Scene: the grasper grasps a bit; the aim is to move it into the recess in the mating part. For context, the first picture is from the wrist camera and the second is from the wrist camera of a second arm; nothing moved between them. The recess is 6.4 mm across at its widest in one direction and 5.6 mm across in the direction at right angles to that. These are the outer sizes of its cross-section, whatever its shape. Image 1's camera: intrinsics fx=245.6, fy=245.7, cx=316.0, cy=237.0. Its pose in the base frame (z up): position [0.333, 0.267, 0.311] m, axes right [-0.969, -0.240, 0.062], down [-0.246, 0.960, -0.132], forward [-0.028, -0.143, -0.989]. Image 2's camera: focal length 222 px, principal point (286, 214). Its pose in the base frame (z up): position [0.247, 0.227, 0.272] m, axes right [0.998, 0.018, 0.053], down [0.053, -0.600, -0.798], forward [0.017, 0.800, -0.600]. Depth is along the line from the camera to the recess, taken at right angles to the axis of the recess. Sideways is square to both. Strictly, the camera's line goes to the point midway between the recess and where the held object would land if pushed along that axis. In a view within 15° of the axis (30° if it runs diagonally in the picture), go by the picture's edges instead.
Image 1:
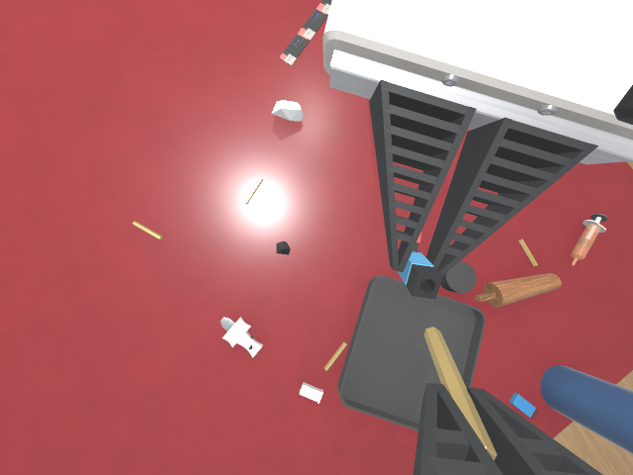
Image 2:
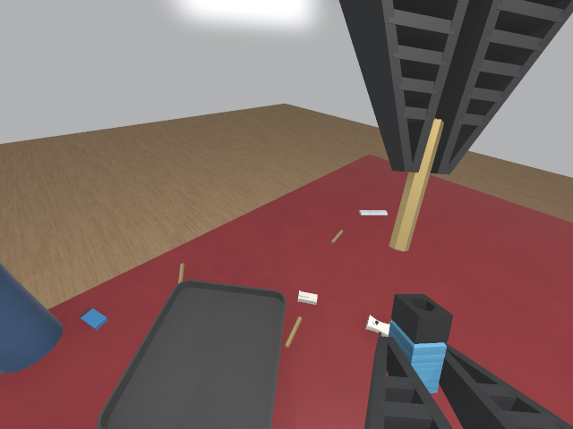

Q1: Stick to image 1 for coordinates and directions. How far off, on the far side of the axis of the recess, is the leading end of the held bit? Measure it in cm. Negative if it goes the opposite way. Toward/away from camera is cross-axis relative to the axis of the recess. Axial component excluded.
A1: +0.92
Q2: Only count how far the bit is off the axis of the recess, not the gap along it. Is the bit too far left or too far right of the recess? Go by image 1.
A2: left
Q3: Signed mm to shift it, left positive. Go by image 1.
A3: -7.7 mm
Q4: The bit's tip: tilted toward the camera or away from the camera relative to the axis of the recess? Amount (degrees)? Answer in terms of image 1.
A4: away, 5 degrees
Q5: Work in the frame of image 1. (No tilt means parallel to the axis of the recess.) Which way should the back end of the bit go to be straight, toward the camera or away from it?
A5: Away from the camera, by 5°.
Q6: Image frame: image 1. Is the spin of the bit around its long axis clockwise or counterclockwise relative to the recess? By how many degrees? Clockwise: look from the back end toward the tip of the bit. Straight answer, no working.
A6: counterclockwise, 2 degrees
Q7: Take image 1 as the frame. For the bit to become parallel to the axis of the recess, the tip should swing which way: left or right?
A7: left
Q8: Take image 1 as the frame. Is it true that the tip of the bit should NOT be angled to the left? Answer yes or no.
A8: no
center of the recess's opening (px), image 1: (427, 286)
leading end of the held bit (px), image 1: (431, 332)
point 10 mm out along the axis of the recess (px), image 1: (438, 301)
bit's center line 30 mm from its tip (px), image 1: (466, 416)
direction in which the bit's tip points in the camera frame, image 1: [0.17, -0.29, 0.94]
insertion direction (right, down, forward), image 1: [0.05, -0.31, 0.95]
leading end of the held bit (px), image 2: (398, 249)
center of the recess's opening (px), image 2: (421, 304)
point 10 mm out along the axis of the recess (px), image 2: (428, 268)
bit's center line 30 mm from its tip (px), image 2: (425, 151)
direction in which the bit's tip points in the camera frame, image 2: [-0.18, 0.97, 0.16]
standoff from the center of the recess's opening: 1.12 cm
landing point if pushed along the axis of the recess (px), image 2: (393, 282)
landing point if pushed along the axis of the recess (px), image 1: (420, 313)
